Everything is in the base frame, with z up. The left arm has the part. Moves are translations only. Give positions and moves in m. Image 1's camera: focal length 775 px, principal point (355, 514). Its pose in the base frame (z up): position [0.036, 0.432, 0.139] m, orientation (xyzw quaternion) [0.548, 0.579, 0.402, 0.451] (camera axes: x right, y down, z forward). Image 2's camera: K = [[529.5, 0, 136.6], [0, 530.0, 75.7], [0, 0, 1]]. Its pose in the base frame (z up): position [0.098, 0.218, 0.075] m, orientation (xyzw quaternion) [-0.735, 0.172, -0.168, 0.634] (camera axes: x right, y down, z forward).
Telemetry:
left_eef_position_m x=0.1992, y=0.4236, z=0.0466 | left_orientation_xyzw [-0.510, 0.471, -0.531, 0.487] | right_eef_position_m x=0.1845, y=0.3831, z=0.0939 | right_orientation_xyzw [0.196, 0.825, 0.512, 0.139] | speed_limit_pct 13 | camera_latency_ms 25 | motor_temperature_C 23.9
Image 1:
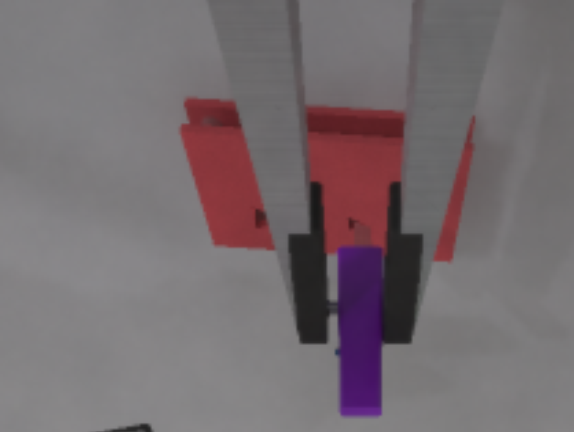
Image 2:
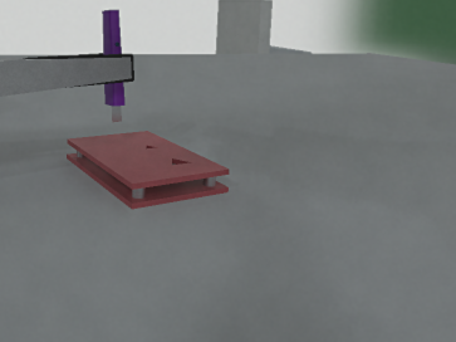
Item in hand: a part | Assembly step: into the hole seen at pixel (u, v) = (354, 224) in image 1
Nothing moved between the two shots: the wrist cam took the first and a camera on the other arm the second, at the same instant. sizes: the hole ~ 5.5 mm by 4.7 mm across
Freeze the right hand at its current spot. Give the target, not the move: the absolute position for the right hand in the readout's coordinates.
x=0.1845, y=0.3831, z=0.0939
